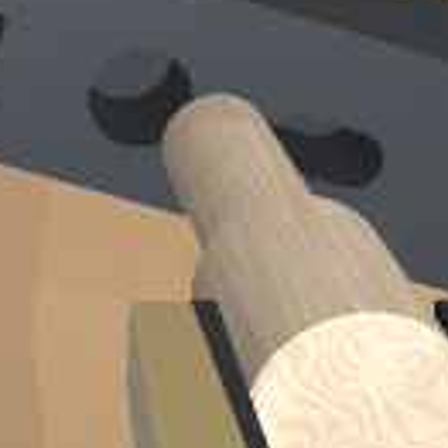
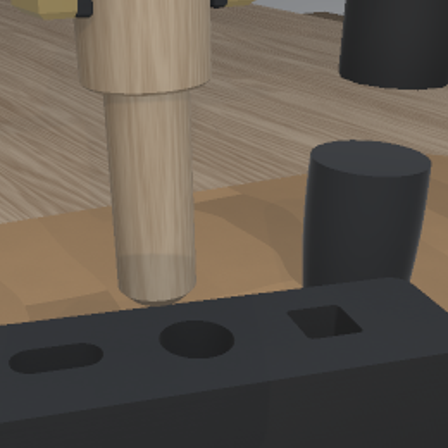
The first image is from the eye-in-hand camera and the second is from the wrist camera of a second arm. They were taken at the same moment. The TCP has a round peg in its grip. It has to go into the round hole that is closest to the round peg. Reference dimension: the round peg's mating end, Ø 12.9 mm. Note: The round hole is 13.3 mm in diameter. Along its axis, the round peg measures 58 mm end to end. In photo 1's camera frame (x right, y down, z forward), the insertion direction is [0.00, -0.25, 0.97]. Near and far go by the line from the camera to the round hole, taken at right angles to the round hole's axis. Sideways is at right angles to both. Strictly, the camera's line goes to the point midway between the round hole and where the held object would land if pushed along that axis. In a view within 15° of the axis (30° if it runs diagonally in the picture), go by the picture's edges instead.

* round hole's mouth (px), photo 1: (140, 98)
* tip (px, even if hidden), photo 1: (212, 138)
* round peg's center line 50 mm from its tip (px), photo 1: (334, 368)
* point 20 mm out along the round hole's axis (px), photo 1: (162, 159)
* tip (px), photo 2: (157, 294)
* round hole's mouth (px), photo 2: (196, 338)
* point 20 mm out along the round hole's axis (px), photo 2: (200, 233)
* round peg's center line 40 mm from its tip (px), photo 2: (143, 47)
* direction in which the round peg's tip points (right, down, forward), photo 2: [0.03, 0.90, 0.44]
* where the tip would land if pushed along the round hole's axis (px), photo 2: (157, 346)
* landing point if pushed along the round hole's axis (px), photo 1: (198, 108)
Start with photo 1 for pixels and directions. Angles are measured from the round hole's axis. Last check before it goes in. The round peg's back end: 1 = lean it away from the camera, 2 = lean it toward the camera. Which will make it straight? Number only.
2
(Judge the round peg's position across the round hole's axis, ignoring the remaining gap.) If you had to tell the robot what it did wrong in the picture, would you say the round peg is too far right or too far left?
I'd say it's too far right.
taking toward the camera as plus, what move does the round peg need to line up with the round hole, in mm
+4.1 mm
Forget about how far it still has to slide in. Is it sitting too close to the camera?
No
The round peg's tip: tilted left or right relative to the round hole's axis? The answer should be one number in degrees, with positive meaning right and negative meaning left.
-2
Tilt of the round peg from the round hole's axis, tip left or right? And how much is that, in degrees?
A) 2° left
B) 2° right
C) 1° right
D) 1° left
A
